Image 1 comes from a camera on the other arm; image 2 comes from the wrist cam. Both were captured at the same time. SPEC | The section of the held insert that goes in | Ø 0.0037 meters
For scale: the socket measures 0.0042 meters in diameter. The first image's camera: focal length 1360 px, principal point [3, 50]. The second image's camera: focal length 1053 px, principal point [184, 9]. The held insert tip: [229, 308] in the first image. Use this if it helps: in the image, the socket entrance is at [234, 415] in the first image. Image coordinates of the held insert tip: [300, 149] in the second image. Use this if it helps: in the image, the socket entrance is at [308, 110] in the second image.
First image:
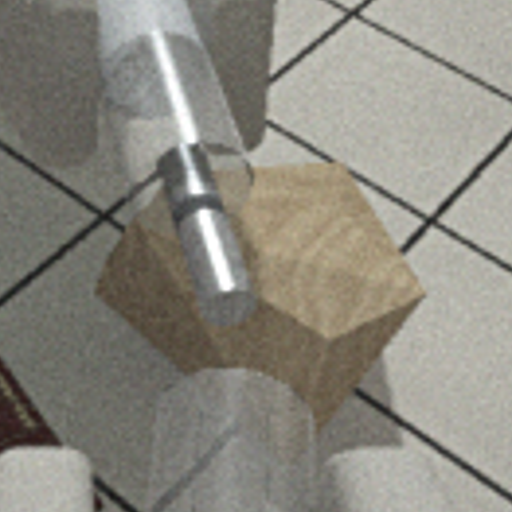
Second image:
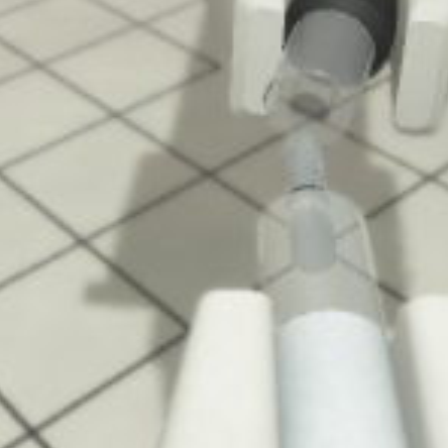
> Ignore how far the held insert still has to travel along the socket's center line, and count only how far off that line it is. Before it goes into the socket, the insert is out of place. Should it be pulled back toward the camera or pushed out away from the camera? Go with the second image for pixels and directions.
Pushed out

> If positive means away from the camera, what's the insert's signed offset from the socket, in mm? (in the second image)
-1 mm

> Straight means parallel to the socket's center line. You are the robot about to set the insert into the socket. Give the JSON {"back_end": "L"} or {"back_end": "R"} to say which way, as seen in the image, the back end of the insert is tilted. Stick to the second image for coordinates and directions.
{"back_end": "R"}

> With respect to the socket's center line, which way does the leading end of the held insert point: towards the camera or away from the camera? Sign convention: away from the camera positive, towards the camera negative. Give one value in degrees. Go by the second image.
4

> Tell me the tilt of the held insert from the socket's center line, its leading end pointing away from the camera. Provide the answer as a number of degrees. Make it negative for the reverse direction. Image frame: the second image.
4
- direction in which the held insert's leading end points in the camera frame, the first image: [0.11, 0.61, -0.79]
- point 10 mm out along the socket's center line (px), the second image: [286, 170]
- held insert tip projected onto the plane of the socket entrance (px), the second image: [317, 103]
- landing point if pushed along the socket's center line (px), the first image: [223, 402]
